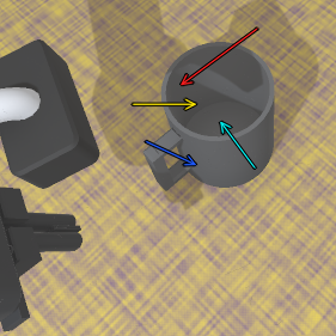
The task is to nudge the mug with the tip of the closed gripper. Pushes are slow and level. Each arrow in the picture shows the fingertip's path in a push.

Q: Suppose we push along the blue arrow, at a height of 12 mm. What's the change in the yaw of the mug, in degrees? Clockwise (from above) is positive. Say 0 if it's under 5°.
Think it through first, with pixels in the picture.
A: The push goes from (146, 141) to (194, 164).
In the picture, it goes mostly right.
The center of mass is at (217, 126). Projected to the push's height, it's at (220, 141).
The push's line passes below the center of mass.
Pushing right, below the center of mass, turns it counterclockwise.
Answer: -21
